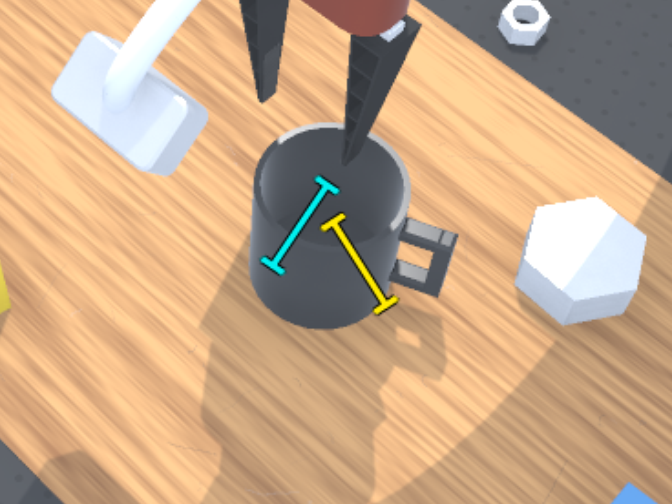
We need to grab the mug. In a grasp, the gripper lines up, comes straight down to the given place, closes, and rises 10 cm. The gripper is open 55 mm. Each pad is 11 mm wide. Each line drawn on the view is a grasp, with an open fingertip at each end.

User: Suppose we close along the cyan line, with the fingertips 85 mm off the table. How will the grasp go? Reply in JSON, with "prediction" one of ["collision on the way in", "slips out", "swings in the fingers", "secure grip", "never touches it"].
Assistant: {"prediction": "never touches it"}
